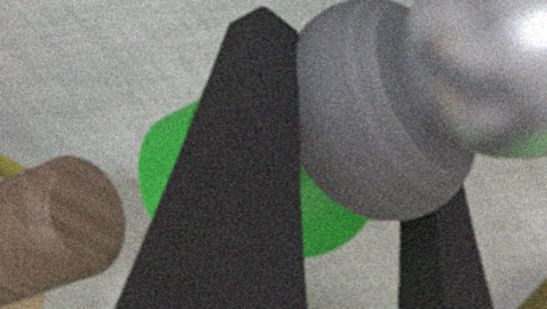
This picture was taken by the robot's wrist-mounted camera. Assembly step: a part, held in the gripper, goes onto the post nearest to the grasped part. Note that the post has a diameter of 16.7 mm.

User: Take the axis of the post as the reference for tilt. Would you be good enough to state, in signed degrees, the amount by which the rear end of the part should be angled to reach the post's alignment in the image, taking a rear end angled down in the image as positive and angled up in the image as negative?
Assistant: +4°
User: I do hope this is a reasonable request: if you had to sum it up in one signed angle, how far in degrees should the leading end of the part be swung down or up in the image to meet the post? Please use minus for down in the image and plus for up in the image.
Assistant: +4°
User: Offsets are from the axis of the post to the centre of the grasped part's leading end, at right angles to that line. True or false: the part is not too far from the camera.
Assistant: False
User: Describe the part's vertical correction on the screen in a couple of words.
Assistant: Move it up
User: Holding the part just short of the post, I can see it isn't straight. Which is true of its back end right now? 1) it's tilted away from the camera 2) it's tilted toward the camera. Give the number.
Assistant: 1
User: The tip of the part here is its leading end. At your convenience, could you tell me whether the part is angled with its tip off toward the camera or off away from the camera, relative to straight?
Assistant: Toward
